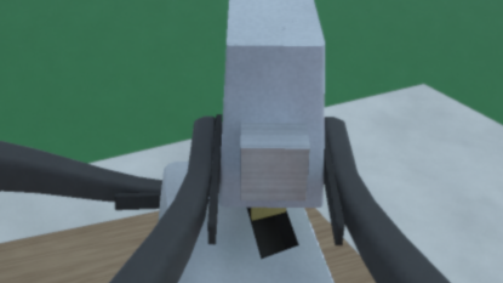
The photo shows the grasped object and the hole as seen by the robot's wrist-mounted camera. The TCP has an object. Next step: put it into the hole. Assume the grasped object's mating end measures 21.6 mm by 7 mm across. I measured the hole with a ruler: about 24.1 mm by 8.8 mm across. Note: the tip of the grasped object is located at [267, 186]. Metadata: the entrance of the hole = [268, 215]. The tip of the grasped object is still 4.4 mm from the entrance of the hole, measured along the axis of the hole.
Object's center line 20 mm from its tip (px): [270, 106]
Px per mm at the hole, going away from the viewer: 3.2
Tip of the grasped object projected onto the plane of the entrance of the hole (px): [264, 202]
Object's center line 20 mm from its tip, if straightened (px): [285, 107]
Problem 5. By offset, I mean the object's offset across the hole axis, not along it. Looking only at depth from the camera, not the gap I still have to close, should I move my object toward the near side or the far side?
Toward the near side.
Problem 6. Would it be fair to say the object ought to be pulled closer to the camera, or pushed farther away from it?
pulled
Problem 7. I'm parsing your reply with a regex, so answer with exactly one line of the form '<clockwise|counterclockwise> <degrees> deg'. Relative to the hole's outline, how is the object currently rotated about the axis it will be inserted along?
clockwise 11 deg
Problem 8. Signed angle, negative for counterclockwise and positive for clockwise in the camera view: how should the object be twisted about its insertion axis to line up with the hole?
-11°
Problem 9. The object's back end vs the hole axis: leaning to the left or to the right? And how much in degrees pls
9° left
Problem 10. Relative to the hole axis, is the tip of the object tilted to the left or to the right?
Right
